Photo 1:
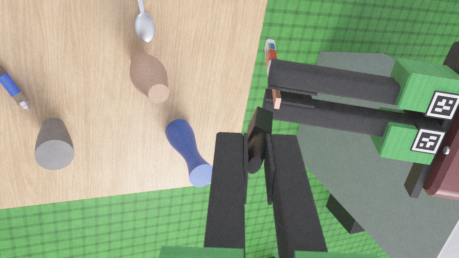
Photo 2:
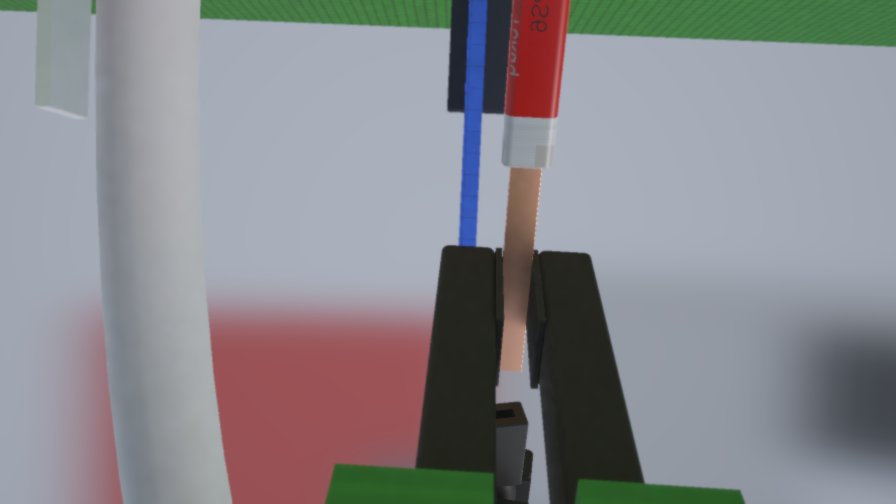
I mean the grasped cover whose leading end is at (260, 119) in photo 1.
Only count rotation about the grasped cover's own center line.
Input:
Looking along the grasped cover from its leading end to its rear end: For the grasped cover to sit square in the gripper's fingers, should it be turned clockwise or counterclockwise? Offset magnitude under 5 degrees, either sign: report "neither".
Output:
clockwise
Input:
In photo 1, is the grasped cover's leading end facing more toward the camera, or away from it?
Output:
away
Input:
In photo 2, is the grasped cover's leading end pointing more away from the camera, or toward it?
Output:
toward
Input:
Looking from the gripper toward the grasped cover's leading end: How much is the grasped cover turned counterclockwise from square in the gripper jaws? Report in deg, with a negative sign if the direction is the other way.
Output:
-19
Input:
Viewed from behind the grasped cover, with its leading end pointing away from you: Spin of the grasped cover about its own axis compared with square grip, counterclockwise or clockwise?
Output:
clockwise
